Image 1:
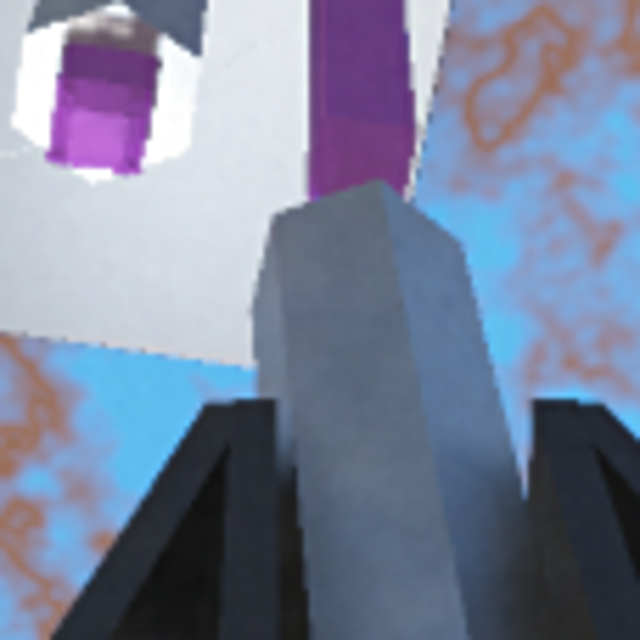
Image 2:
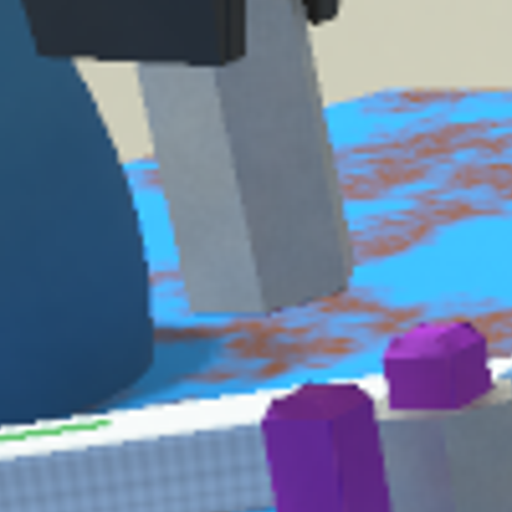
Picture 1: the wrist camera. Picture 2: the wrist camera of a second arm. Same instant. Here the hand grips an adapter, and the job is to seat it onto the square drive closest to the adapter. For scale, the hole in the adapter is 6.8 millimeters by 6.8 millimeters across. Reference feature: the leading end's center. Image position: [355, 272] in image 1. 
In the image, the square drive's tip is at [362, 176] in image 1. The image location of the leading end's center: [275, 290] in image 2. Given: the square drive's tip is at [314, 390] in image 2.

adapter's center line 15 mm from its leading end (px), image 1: [380, 431]
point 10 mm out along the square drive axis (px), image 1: [366, 263]
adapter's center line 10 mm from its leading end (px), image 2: [248, 163]
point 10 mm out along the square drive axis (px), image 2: [292, 262]
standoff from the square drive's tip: 7.8 mm
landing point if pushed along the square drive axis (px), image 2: [292, 389]
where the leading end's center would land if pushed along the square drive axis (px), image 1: [353, 204]
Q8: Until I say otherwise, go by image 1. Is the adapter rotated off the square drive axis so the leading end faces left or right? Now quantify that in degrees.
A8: 4.1° left
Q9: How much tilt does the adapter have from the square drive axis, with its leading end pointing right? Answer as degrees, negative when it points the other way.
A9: -4.1
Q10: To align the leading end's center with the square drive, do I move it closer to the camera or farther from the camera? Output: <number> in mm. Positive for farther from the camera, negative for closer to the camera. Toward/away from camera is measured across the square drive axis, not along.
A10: -2.0
